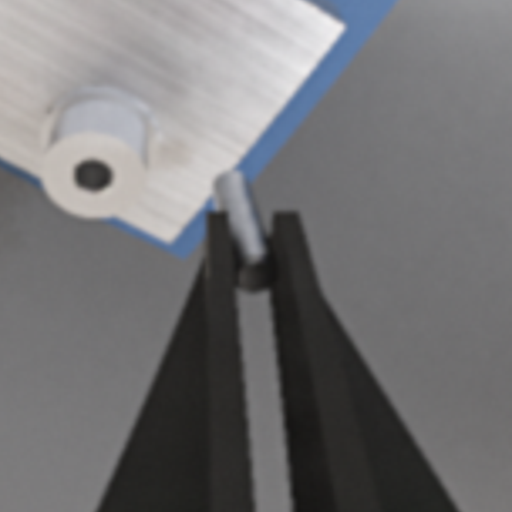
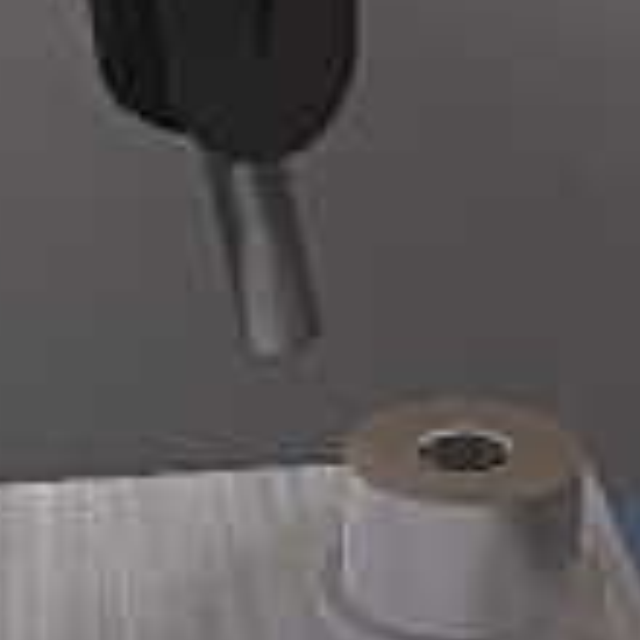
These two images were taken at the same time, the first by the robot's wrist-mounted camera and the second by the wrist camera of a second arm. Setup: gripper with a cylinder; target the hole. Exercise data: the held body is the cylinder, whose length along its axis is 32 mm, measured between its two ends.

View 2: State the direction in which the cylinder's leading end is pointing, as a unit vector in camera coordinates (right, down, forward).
[0.17, 0.92, 0.35]

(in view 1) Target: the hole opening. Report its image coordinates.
(93, 177)

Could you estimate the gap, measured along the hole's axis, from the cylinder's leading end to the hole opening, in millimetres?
0.7

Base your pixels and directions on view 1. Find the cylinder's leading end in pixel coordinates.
(229, 185)

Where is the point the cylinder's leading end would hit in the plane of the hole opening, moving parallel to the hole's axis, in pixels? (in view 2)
(285, 349)

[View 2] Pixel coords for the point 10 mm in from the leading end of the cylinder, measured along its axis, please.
(262, 240)

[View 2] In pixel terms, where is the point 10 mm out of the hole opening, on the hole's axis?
(466, 333)

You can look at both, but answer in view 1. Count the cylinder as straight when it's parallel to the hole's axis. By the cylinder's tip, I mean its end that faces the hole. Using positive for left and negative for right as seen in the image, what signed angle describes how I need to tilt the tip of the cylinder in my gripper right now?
-3.5°

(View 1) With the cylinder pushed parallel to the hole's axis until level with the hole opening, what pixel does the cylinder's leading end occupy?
(229, 183)

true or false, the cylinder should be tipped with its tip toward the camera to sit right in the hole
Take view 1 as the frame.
true

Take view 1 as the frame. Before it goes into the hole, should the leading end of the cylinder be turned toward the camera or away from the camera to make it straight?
toward

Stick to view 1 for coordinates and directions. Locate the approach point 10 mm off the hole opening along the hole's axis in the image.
(87, 210)

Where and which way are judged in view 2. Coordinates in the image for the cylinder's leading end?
(285, 342)

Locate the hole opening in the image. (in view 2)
(464, 450)

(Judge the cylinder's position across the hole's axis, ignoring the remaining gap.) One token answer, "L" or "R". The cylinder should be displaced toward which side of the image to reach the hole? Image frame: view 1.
L

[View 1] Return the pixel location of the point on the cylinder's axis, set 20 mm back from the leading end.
(245, 238)

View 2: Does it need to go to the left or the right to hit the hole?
right

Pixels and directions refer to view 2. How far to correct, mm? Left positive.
-14.9 mm
